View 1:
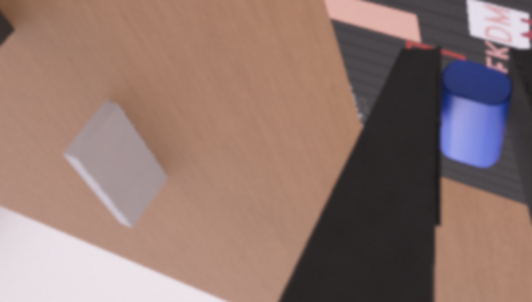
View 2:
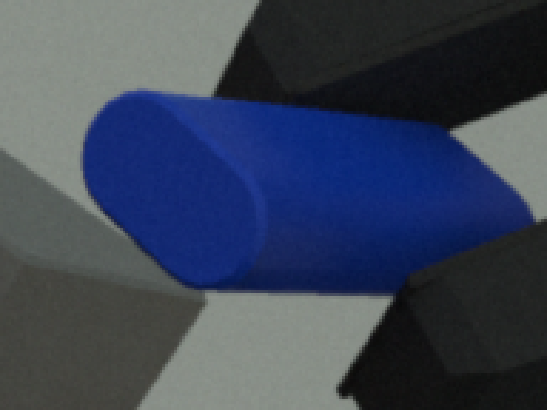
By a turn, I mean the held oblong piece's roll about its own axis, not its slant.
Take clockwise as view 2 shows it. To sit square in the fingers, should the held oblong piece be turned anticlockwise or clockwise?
clockwise
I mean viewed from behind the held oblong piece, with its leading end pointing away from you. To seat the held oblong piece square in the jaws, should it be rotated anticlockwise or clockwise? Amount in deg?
anticlockwise, 18°
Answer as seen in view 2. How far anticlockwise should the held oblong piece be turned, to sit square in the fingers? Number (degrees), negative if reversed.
-18
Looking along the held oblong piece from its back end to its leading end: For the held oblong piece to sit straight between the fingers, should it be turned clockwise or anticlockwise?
anticlockwise
